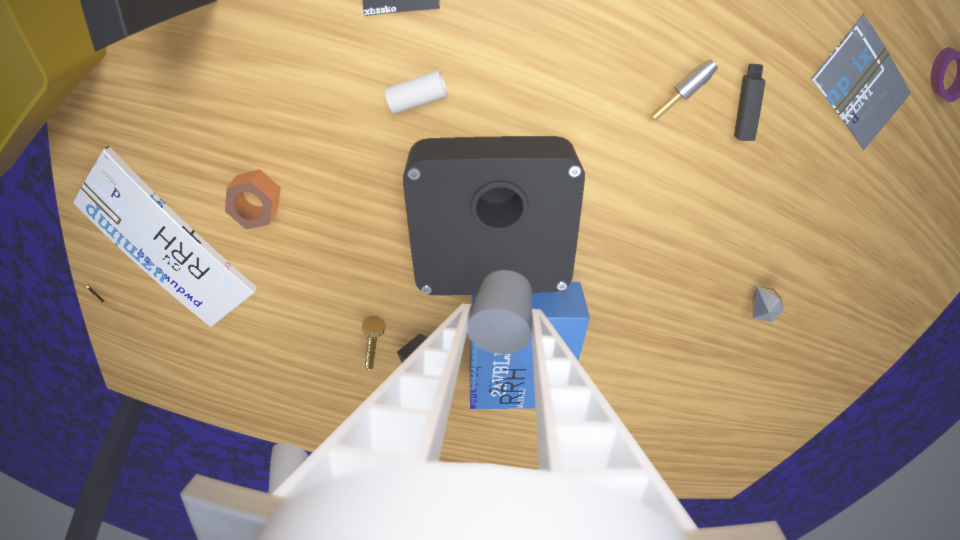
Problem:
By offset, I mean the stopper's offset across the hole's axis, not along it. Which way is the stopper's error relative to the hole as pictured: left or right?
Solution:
Left
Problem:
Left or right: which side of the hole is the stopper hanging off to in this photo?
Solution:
left
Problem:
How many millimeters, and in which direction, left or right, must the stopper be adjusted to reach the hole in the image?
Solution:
0.7 mm, right
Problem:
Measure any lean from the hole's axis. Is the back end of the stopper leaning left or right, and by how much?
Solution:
Left, 10.7°
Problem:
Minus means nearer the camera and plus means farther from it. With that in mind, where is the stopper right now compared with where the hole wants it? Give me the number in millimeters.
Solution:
+5.3 mm
